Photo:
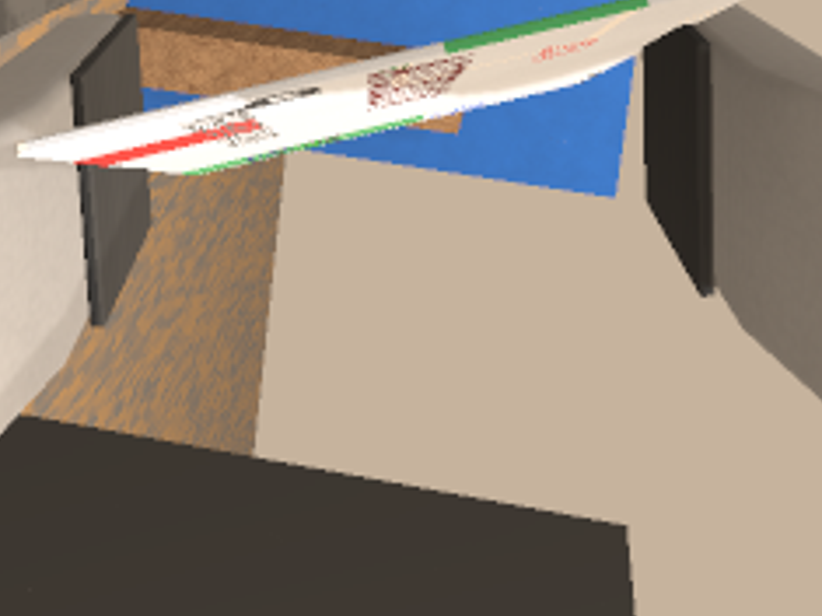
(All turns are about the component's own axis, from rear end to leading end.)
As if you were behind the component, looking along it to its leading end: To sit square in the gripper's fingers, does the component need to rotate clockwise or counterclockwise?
Clockwise
